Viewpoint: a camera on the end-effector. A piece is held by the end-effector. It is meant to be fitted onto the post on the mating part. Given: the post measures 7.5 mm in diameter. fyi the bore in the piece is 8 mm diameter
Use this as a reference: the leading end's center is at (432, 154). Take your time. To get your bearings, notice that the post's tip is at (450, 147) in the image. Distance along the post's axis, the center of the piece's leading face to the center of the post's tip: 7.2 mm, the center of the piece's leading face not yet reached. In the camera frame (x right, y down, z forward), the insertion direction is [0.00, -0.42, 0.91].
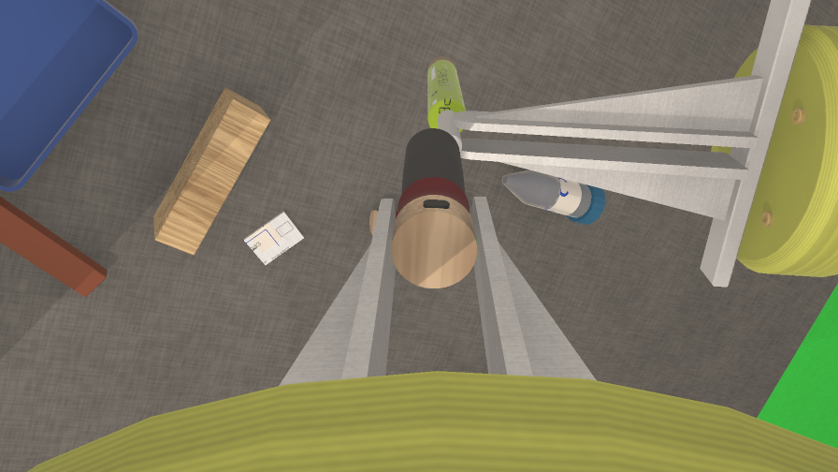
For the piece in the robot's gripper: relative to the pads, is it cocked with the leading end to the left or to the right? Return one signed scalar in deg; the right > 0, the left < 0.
0.1
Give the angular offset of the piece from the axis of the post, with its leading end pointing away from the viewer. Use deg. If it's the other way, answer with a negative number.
-0.2
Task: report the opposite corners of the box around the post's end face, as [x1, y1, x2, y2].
[443, 140, 457, 154]
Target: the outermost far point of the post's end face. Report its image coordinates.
(451, 154)
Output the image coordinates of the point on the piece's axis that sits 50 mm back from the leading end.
(433, 218)
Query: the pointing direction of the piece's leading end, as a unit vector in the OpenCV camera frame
[0.00, -0.42, 0.91]
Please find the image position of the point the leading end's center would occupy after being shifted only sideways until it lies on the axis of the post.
(451, 154)
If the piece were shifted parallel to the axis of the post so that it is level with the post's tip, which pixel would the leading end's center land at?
(432, 148)
